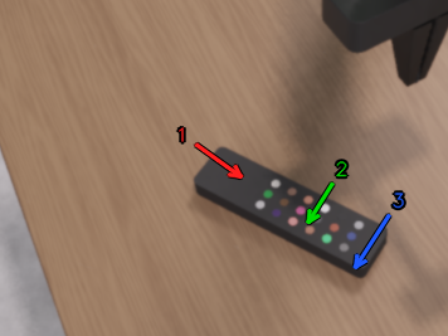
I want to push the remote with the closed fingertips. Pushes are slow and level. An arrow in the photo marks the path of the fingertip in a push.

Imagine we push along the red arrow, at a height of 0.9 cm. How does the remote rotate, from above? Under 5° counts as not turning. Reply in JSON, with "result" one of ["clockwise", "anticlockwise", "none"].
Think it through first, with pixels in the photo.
The push goes from (196, 144) to (240, 176).
In the photo, it goes mostly right.
The center of mass is at (288, 210).
The push's line passes through the center of mass.
Pushing right, through the center of mass, slides it with almost no turn.
Answer: {"result": "none"}
